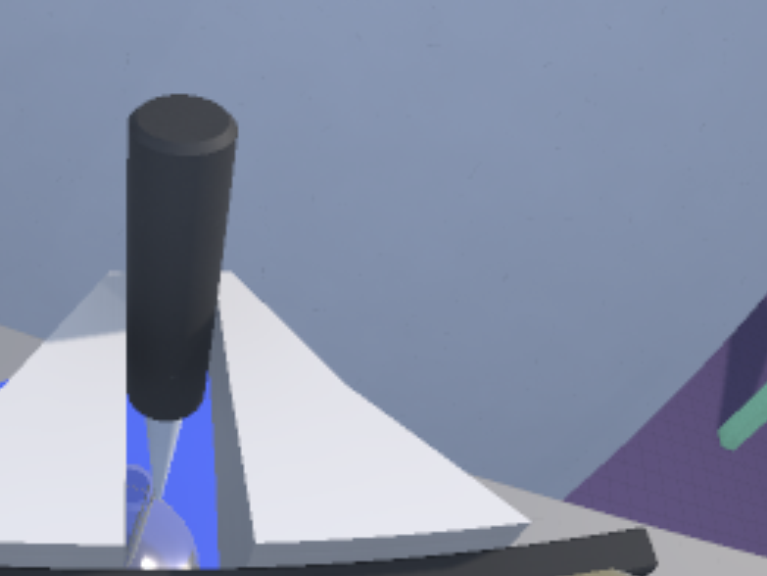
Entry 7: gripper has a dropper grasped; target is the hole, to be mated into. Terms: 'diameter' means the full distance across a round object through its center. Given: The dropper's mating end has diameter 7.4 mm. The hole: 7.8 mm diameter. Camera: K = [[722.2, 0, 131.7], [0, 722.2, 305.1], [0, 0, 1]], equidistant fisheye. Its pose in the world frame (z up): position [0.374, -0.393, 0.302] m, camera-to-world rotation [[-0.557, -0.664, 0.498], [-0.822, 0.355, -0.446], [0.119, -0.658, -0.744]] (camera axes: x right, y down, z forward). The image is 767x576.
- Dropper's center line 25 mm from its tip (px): [163, 427]
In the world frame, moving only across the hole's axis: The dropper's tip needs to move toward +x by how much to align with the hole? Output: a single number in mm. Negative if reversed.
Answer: 5.4
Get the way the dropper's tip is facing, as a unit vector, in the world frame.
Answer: [-0.10, -0.07, -0.99]
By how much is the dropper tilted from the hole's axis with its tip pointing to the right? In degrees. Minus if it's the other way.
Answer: 7
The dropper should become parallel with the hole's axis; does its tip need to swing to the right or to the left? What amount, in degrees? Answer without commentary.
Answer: 7° left
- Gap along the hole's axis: 1.5 mm
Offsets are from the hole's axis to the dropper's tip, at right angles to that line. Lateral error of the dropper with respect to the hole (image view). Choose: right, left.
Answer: Right
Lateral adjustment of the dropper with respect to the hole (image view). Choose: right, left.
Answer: Left
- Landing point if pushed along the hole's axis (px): [156, 499]
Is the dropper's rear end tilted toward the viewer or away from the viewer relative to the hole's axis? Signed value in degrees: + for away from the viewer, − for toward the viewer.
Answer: 0
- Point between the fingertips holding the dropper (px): [168, 301]
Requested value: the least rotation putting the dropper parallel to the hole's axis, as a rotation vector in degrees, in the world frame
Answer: [4, -5, 0]
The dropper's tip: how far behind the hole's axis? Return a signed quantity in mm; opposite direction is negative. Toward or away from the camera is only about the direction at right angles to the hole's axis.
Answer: -1.4
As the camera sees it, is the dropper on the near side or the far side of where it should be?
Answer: the near side
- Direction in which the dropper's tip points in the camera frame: [-0.01, 0.69, 0.72]
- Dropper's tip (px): [158, 496]
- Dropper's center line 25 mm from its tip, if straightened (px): [179, 432]
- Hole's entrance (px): [130, 485]
